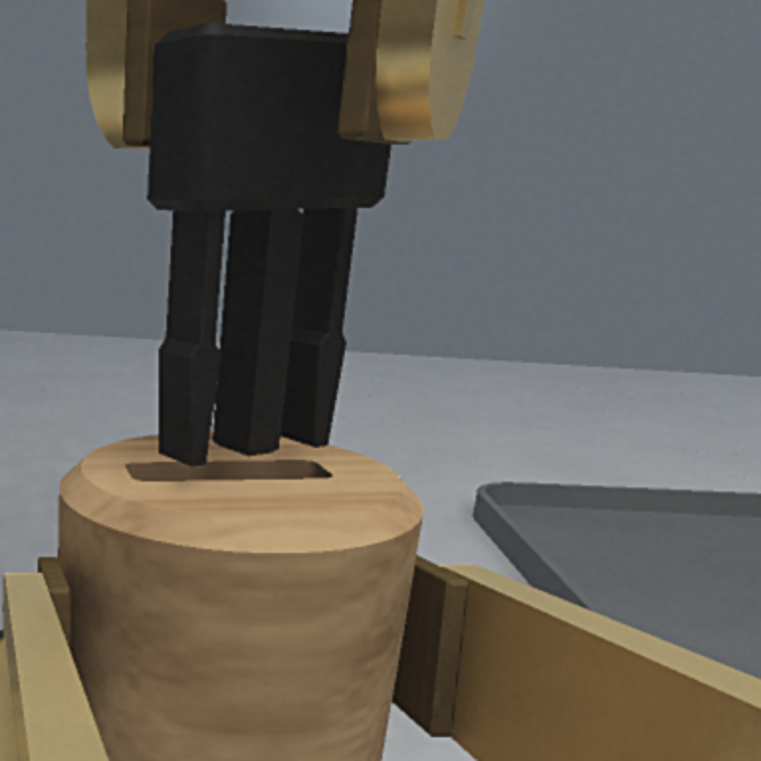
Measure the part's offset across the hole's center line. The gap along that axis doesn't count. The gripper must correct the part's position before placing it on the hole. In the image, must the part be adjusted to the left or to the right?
To the left

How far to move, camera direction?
2 mm away from the camera.
